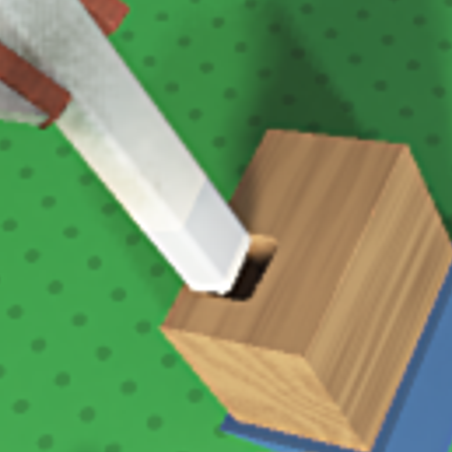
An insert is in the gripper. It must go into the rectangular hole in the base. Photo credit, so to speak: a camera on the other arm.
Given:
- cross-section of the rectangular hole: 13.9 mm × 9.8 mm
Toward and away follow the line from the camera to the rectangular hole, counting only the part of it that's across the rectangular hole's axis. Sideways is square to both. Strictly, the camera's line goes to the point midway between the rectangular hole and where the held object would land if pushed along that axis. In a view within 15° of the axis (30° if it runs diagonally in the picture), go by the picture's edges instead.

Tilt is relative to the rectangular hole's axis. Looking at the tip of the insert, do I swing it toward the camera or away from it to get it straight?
Away
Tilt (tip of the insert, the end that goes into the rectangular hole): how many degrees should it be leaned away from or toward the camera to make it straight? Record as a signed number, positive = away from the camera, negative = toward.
2.2°
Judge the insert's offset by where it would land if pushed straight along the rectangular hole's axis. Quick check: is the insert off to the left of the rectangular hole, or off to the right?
It's off to the left.
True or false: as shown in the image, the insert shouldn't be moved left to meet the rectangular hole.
True
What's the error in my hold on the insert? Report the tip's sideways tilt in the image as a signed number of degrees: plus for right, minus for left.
1.8°
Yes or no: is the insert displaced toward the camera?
No
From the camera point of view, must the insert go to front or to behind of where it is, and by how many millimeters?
To front, 3 mm
